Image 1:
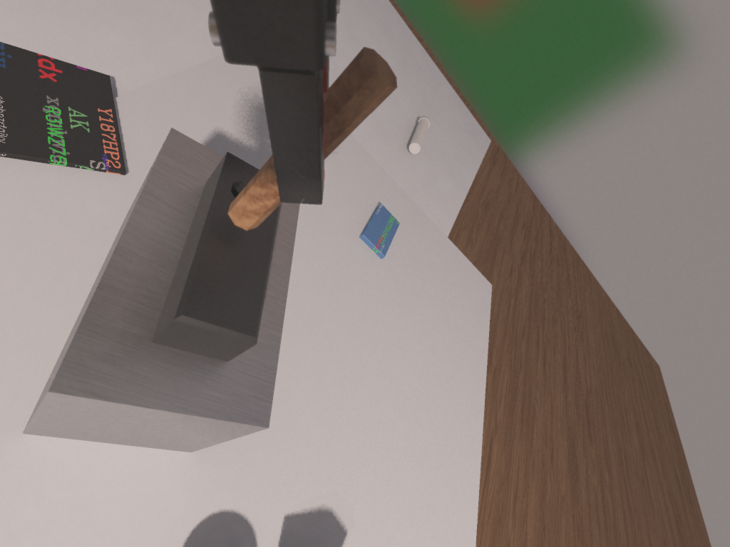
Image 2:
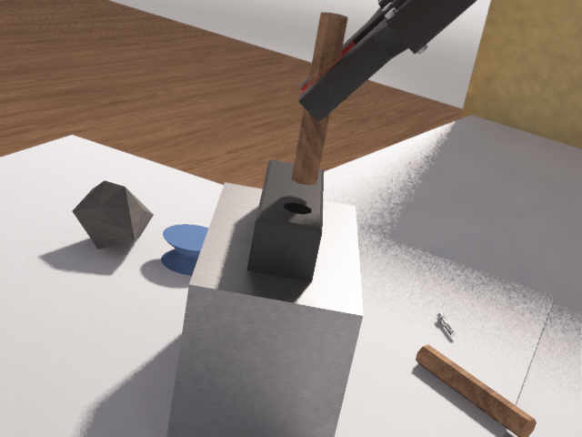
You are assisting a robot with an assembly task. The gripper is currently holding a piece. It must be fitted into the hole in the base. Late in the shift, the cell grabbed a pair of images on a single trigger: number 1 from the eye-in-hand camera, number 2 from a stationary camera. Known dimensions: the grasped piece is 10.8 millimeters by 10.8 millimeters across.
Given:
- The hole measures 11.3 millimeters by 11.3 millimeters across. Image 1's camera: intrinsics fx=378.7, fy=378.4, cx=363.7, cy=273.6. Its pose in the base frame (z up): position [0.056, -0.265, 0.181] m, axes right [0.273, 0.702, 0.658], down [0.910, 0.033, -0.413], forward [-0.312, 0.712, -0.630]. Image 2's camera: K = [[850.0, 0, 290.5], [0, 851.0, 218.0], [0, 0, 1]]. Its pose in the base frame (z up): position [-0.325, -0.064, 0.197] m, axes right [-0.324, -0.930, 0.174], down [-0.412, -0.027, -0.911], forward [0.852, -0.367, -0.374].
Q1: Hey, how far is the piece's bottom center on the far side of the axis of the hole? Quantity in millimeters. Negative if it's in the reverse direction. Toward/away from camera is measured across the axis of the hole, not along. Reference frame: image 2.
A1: +16.6
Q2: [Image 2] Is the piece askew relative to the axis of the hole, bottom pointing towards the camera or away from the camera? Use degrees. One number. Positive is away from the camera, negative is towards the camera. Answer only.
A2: 0
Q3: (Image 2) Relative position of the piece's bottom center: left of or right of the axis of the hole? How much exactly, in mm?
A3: Right, 0.4 mm
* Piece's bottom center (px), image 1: [243, 215]
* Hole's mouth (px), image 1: [245, 193]
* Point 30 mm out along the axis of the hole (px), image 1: [286, 145]
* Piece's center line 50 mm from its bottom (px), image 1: [331, 121]
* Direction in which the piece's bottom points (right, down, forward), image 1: [-0.67, 0.41, 0.62]
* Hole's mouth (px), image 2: [297, 208]
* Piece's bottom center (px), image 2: [304, 180]
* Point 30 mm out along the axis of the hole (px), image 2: [311, 138]
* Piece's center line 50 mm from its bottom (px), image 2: [325, 63]
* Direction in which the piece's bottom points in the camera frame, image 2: [-0.16, 0.91, 0.38]
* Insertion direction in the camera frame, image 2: [-0.17, 0.91, 0.37]
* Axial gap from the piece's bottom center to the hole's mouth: 6.7 mm
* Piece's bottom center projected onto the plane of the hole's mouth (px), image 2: [301, 194]
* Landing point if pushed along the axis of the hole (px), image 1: [235, 225]
